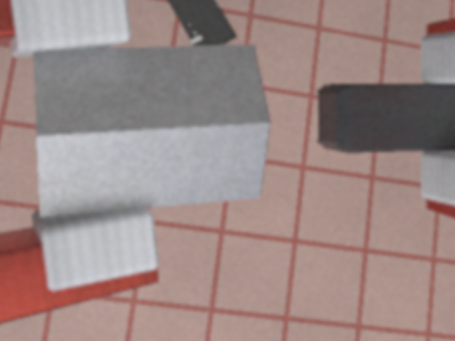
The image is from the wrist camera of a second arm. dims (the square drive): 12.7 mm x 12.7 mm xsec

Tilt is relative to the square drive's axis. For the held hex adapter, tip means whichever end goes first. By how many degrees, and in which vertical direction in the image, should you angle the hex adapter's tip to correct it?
2.3° down
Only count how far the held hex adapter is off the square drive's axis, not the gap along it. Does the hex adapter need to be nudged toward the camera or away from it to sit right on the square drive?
Away from it
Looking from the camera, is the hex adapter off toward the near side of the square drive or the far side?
Near side
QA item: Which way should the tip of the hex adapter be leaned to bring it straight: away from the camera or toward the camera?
The tip should be leaned 1.9° away from the camera.
